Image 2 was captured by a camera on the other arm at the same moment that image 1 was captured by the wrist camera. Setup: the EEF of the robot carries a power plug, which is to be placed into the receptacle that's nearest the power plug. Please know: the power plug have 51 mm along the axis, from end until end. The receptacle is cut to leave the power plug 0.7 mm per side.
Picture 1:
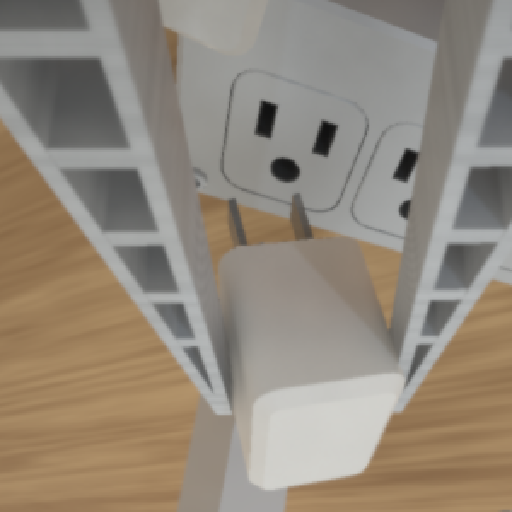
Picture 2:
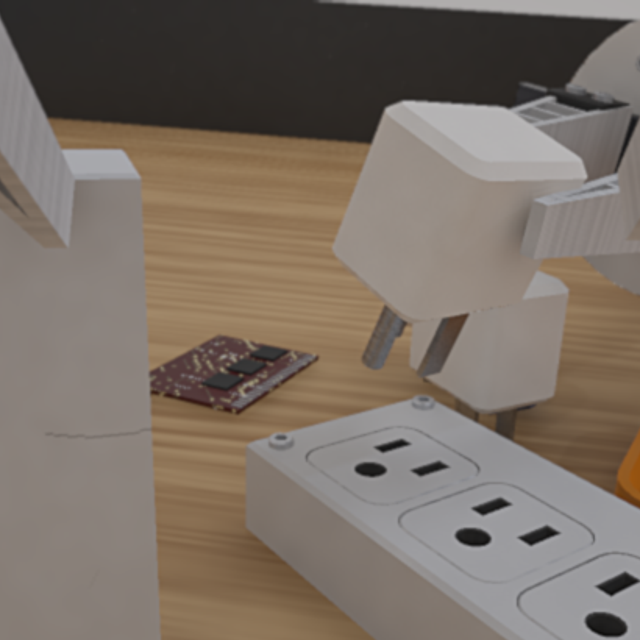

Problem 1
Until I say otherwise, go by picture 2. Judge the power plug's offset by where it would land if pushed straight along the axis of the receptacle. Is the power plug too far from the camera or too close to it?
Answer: Too far from the camera, by 2.5 mm.
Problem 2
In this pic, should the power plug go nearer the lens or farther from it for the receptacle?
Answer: Nearer
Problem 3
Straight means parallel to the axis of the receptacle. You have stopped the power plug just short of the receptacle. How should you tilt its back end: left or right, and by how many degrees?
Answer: Left, 18.0°
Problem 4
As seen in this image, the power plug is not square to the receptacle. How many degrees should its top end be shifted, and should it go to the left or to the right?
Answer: 18.0 degrees, to the left
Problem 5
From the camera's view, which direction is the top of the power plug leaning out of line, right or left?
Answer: Right
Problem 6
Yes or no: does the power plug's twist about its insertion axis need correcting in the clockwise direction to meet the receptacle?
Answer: Yes
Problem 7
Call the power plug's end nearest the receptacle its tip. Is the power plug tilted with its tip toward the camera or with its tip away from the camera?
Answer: It's tilted 10.6° with its tip away from the camera.
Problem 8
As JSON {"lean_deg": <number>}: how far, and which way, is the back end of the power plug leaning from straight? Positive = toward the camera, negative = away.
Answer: {"lean_deg": 10.6}
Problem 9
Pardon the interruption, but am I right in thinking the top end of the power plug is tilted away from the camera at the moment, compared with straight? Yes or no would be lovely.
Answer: No
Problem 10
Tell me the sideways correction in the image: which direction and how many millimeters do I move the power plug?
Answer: Right, 1.8 mm
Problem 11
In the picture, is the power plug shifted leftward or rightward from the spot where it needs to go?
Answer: It's shifted leftward.
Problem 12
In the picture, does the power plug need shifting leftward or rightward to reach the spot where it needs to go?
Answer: It needs shifting rightward.
